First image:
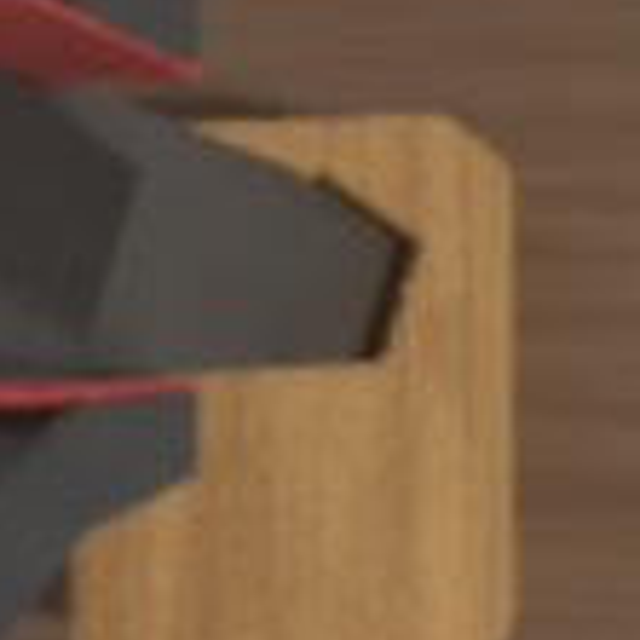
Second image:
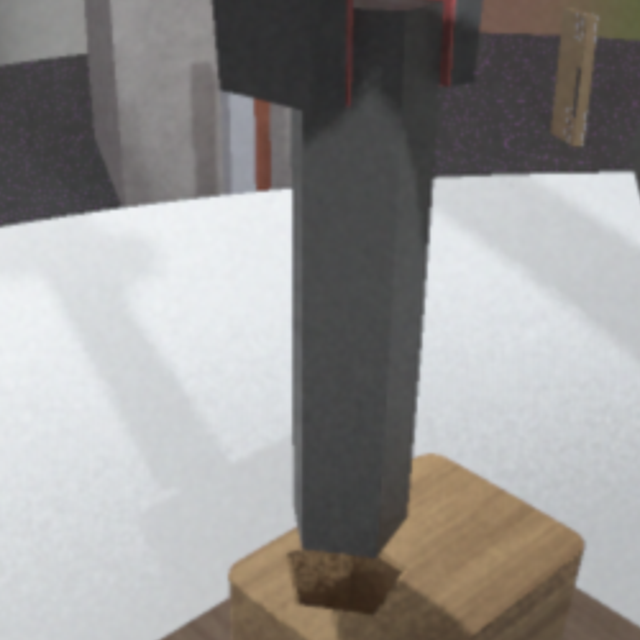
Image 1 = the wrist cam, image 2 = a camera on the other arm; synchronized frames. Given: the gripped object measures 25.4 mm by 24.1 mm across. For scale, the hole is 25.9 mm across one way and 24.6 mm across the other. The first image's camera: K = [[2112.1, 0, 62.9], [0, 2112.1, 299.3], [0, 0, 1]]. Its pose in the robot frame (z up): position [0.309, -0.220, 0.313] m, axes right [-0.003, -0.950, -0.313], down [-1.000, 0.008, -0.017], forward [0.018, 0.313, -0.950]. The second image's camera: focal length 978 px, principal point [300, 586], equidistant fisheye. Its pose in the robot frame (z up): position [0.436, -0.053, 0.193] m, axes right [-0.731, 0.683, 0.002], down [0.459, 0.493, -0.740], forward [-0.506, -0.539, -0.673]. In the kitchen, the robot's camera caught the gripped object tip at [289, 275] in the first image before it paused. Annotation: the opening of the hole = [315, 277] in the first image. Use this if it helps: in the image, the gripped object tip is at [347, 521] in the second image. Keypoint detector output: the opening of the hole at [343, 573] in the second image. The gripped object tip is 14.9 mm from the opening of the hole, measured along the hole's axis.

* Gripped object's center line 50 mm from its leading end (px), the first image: [181, 260]
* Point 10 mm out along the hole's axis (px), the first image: [299, 275]
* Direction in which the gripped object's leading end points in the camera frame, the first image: [0.31, 0.02, 0.95]
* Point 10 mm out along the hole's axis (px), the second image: [345, 539]
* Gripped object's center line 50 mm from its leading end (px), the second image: [354, 311]
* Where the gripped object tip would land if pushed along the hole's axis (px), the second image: [344, 573]
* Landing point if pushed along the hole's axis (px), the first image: [314, 278]

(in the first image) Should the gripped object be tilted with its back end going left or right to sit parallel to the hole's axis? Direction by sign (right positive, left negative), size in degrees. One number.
0

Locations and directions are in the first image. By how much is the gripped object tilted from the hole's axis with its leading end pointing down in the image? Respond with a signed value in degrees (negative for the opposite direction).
0

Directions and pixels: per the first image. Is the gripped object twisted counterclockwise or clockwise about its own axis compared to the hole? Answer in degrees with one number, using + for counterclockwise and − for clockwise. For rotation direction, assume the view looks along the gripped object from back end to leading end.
0
